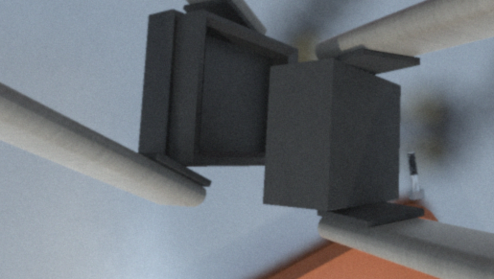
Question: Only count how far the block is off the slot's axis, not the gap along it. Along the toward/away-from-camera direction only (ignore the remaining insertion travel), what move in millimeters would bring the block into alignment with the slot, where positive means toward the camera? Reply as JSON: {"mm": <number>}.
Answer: {"mm": -1.5}
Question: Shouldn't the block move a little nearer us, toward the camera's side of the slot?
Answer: No
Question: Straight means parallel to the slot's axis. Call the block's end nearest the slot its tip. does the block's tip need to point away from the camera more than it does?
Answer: no
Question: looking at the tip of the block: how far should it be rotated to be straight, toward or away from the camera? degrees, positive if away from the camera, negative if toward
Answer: -3.9°
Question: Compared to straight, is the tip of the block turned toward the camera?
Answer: No
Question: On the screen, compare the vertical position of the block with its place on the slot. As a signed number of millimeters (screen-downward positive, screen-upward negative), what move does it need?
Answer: -15.0 mm
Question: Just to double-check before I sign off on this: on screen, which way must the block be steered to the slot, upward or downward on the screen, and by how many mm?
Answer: Upward, 15.0 mm
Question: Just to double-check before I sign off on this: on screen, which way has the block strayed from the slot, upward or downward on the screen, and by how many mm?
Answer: Downward, 15.0 mm
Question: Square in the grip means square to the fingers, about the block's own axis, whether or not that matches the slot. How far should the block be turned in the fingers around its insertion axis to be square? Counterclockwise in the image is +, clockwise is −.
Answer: 4.6°
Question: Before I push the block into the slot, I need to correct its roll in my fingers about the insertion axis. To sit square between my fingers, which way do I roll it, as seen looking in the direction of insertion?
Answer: Counterclockwise
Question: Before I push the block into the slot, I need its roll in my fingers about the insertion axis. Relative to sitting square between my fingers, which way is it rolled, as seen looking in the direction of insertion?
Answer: Clockwise
